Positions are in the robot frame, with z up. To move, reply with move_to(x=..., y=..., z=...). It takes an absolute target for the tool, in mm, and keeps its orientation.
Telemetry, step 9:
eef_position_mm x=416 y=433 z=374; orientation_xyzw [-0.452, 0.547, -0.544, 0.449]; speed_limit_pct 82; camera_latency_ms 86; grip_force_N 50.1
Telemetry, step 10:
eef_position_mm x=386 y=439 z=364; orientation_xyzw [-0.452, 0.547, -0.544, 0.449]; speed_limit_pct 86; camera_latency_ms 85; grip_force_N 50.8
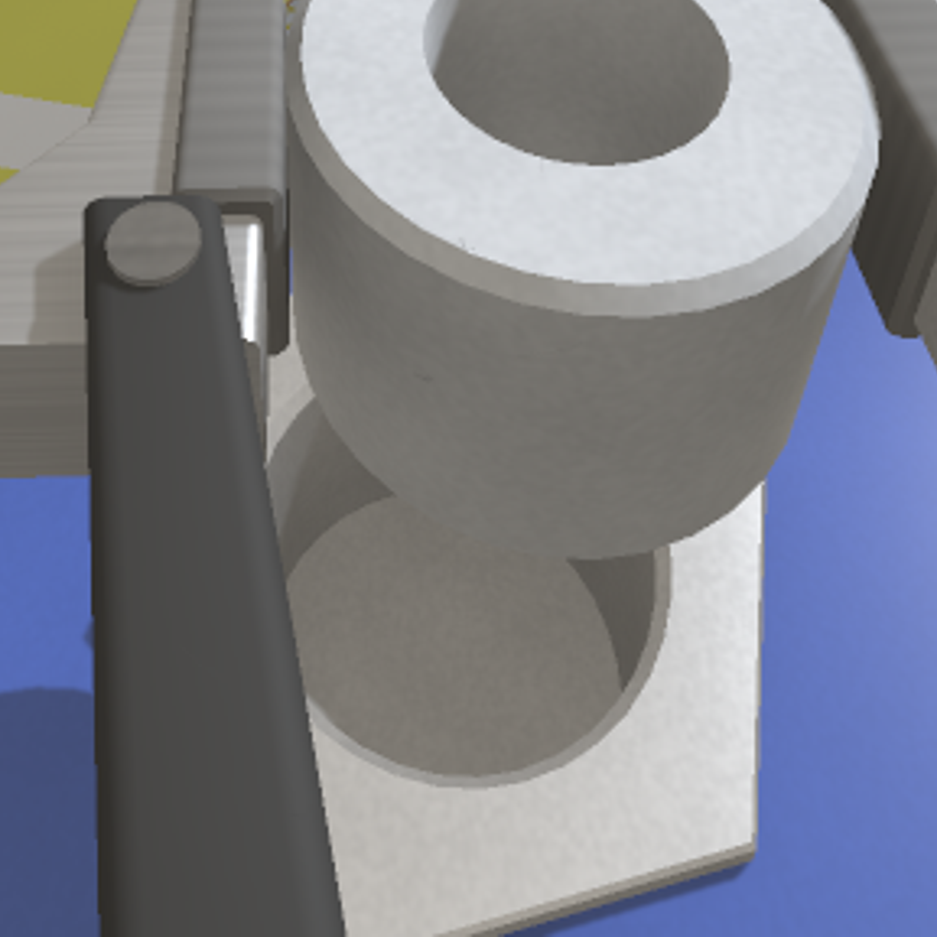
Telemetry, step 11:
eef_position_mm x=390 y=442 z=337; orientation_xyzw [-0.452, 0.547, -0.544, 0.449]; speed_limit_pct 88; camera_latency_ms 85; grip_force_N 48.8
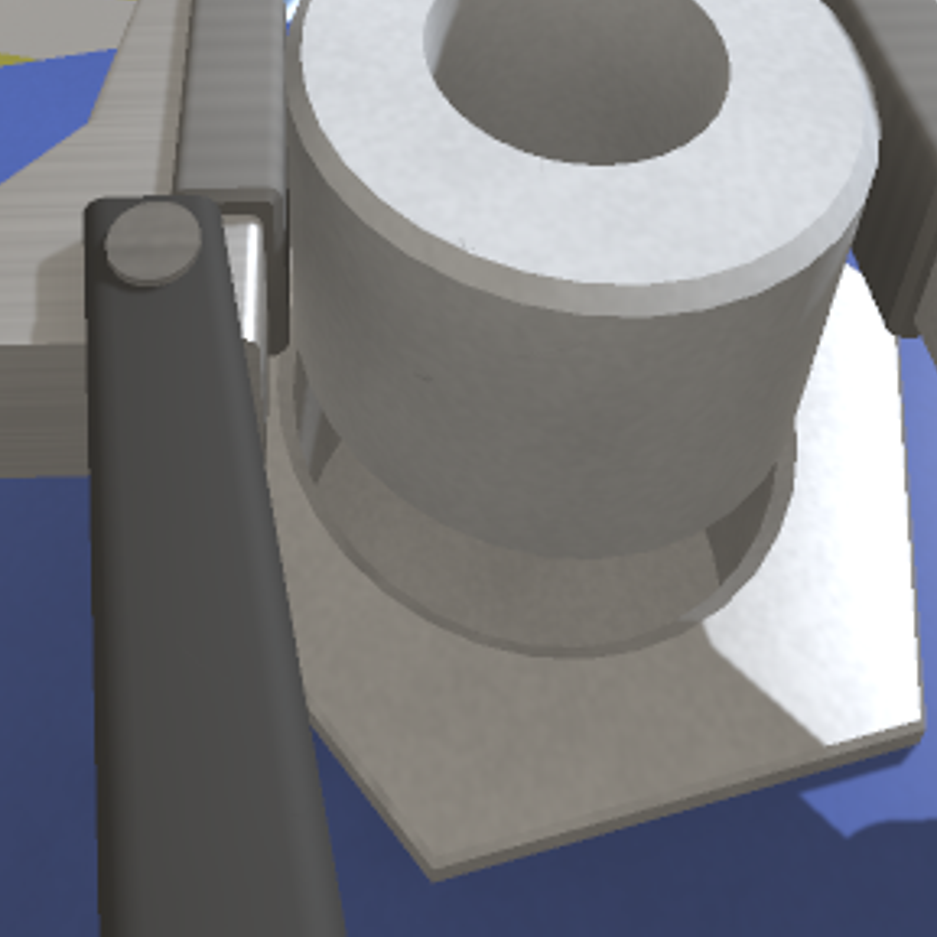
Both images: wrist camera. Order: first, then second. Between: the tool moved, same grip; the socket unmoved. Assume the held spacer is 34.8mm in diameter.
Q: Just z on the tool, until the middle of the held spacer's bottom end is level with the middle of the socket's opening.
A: move_to(x=390, y=442, z=328)
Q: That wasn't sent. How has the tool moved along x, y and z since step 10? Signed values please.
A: x=4 y=3 z=-27
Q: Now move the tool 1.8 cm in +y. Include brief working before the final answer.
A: Now at x=390 y=442 z=337
Move by x=0 y=18 z=0
x: 390 + 0 = 390
y: 442 + 18 = 460
z: 337 + 0 = 337
=> move_to(x=390, y=460, z=337)
